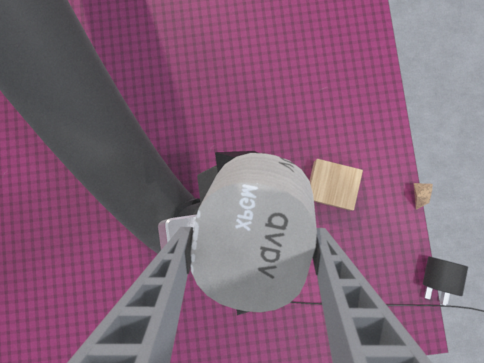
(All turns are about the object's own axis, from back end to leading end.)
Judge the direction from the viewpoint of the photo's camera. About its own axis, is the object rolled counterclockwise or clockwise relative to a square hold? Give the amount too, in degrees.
Clockwise, 9°
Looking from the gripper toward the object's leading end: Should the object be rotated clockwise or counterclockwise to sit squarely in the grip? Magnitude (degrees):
Counterclockwise, 9°
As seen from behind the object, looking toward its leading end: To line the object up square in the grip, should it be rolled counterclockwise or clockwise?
Counterclockwise
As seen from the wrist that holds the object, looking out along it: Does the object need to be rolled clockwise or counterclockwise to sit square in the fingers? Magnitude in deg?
Counterclockwise, 9°
